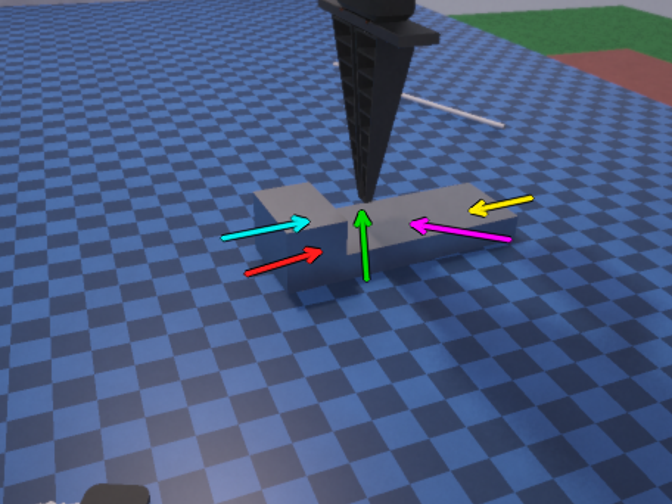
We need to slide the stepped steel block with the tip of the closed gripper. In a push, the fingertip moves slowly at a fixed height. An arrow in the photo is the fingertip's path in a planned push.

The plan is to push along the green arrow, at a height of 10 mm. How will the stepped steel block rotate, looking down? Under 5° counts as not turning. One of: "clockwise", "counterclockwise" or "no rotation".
clockwise
